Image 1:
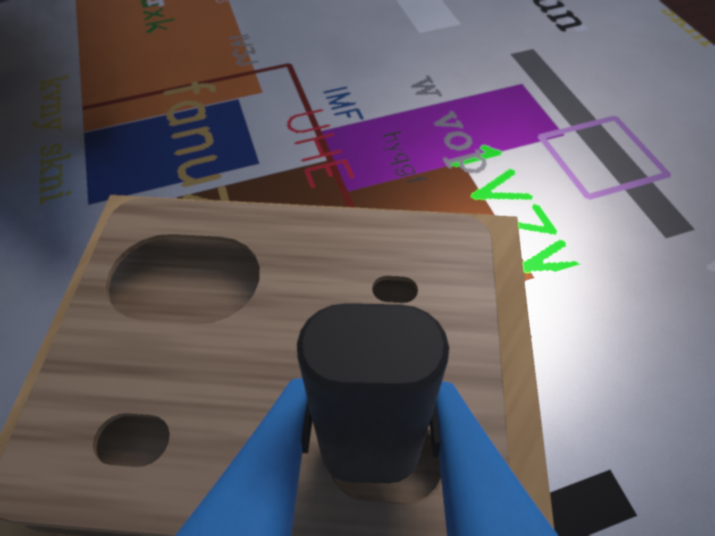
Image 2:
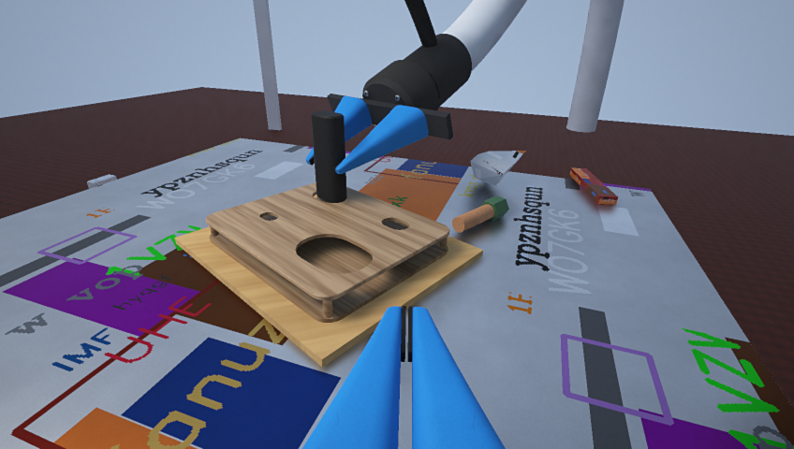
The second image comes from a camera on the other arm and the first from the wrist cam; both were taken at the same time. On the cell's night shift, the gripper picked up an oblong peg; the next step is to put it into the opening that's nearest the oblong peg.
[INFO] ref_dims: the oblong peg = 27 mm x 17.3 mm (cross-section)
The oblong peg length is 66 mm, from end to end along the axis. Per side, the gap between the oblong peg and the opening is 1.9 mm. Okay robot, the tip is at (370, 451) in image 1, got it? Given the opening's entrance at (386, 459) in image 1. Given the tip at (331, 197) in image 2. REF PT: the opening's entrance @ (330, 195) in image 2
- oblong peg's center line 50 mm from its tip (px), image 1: (371, 379)
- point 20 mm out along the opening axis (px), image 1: (389, 436)
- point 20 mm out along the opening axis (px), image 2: (328, 172)
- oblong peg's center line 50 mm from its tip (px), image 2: (328, 135)
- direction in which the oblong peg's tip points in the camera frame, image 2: [-0.02, 0.90, 0.44]
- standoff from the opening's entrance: 0 mm
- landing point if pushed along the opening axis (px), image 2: (331, 198)
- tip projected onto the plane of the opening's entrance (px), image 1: (370, 451)

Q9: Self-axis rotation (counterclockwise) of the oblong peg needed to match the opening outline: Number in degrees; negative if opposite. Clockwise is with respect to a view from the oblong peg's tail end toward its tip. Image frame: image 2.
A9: -3

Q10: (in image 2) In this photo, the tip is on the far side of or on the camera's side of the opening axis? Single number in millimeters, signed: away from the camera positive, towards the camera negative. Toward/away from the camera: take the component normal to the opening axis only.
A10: -5

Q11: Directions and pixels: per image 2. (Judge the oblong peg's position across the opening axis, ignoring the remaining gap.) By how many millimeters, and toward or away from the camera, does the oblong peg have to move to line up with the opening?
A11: 5 mm away from the camera.

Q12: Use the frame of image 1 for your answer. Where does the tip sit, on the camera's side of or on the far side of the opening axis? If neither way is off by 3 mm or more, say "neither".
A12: neither

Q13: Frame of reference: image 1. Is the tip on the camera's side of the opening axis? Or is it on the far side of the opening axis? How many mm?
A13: far side, 2 mm

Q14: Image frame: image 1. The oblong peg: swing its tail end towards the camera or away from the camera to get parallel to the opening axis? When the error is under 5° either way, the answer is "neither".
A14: neither

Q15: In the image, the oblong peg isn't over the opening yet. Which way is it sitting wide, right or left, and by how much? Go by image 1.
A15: Left, 5 mm

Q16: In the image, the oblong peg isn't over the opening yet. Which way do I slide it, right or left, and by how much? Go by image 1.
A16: Right, 5 mm
